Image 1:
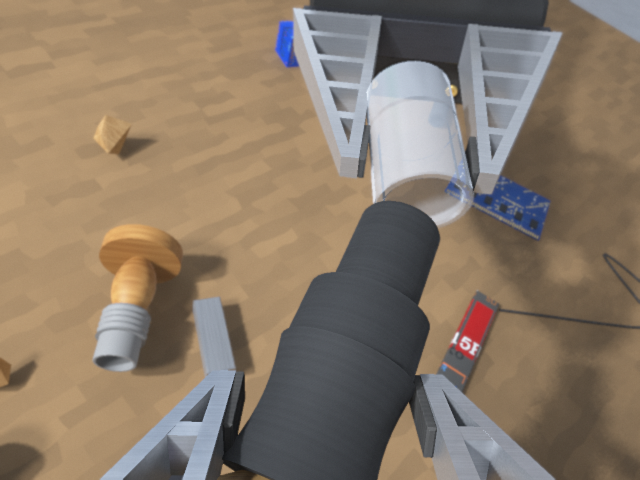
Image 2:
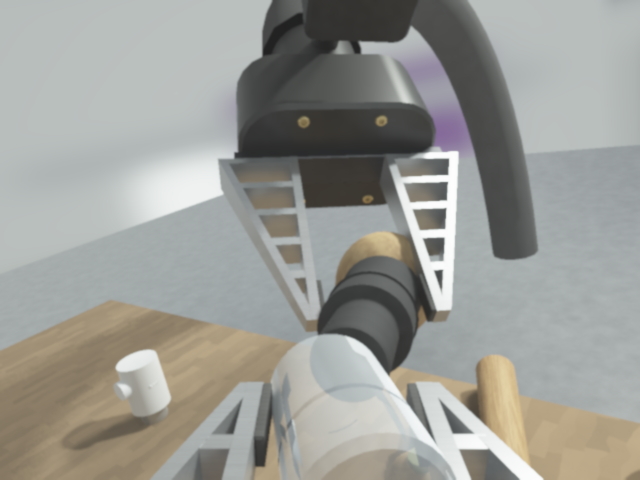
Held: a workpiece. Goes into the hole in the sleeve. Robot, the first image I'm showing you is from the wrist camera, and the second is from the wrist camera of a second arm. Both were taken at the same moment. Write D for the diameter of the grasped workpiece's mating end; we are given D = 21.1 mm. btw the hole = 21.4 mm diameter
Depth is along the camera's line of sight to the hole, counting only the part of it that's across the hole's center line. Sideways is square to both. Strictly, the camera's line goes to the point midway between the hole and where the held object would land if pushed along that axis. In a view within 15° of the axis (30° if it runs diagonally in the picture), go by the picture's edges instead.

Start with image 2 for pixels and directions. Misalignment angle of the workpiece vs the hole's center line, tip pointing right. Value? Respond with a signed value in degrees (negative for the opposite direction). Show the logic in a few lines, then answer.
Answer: Tip at (348, 365)
50 mm back along its center line: (374, 308)
If it were straight, that would be at (318, 308)
The difference has a component of 51.2 px right
At about 2.83 px/mm, that's 51.2 / 2.83 = 18.1 mm
Its tail end leans asin(18.1 / 50) = 21° that way, so its tip points left
=> -21

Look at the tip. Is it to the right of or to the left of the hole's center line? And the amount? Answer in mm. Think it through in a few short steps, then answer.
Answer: Tip at (348, 365), hole at (326, 388)
Gap along the axis ≈ 8.4 mm
Pushed straight in, it lands at (356, 379)
Its miss has a component of 30.3 px right
Scale that way ≈ 4.26 px/mm
Offset = 30.3 / 4.26 = 7.1 mm
=> Right, 7.1 mm
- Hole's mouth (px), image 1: (423, 205)
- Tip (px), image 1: (401, 227)
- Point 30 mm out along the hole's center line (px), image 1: (437, 306)
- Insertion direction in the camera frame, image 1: [0.00, -0.84, 0.54]
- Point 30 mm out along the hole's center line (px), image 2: (309, 343)
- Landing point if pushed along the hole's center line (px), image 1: (398, 201)

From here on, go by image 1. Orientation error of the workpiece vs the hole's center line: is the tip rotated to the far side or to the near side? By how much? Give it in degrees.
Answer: Far side, 6 degrees

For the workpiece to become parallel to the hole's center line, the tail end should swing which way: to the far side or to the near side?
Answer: Far side
